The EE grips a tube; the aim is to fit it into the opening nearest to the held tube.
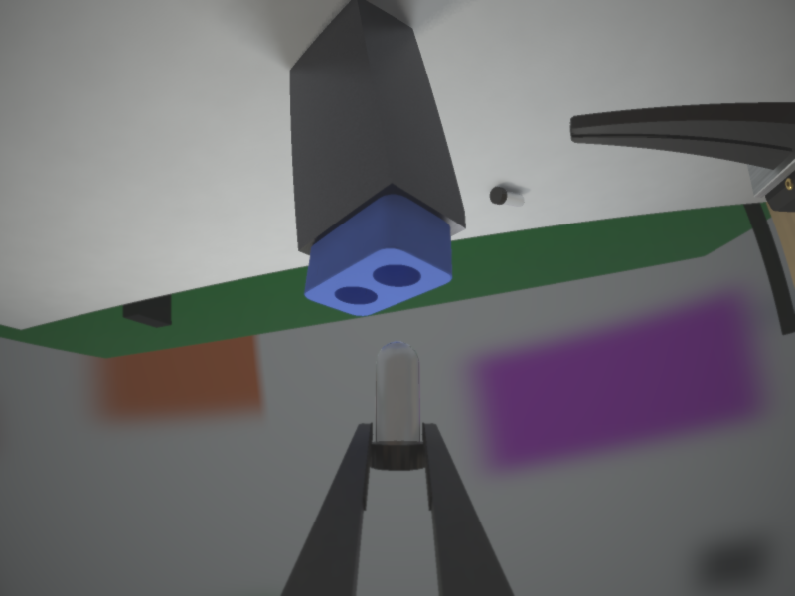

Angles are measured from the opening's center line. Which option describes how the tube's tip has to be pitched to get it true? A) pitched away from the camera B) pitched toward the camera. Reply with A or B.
A
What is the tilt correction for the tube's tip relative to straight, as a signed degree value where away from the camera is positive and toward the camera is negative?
+8.2°
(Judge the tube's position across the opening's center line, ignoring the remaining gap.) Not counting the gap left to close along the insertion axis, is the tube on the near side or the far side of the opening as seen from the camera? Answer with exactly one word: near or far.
near
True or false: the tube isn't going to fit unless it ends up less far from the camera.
False
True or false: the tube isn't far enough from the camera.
True
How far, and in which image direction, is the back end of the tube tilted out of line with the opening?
2.1° to the right
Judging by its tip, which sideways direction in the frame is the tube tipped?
Left
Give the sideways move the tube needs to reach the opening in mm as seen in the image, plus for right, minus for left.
-1 mm
